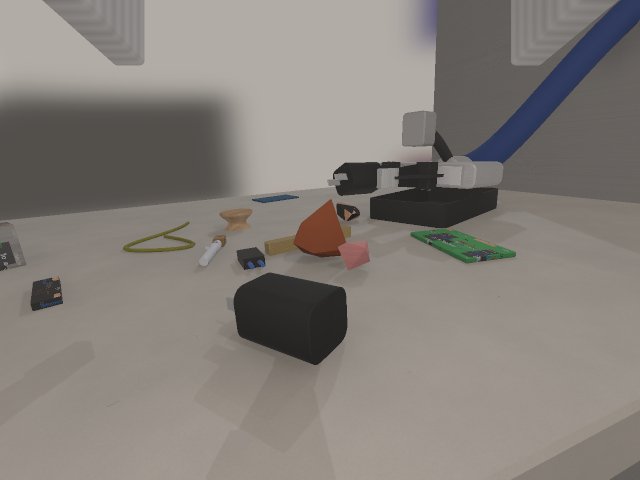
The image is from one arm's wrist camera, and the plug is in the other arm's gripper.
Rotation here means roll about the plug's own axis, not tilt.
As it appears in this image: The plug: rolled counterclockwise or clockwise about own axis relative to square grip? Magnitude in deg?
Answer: counterclockwise, 27 degrees

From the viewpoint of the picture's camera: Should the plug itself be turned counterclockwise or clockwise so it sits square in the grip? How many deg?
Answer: clockwise, 27 degrees
